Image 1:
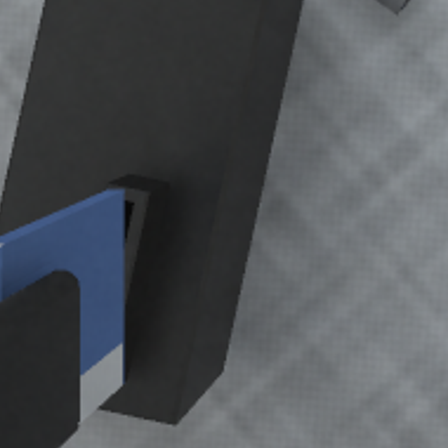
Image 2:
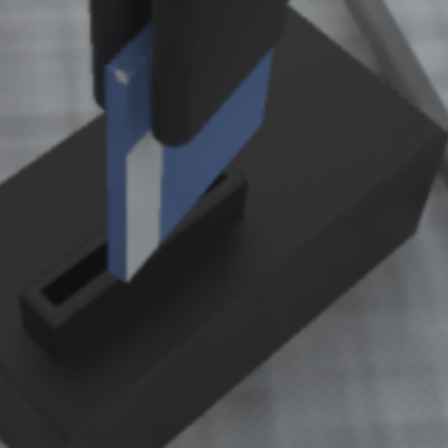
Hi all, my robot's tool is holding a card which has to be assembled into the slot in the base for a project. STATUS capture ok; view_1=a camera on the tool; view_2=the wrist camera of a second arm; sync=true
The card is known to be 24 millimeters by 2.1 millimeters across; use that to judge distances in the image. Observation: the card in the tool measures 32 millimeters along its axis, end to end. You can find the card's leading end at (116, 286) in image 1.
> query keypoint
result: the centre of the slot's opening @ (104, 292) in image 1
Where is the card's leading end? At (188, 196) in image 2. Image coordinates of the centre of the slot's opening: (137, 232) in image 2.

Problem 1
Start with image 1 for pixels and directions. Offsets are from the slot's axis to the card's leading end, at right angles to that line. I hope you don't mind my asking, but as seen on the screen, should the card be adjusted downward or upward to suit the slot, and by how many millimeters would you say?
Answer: Downward, 2.7 mm
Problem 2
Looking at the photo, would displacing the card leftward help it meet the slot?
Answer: Yes
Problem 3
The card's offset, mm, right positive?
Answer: 4.4 mm
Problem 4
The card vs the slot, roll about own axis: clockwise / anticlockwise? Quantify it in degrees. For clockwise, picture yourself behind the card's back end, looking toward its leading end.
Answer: 12° anticlockwise
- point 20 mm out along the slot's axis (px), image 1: (35, 337)
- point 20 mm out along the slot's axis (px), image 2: (138, 119)
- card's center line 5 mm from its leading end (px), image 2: (190, 168)
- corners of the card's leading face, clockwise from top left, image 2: (245, 115), (261, 124), (126, 284), (109, 273)
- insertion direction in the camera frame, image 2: [-0.04, 0.56, 0.83]
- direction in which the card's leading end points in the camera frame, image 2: [-0.04, 0.56, 0.83]
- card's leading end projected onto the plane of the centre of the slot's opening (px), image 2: (185, 236)
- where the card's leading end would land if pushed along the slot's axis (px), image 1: (138, 271)
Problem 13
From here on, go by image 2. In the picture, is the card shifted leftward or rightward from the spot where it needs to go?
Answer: It's shifted rightward.
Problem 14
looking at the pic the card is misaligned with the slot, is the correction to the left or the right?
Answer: to the left
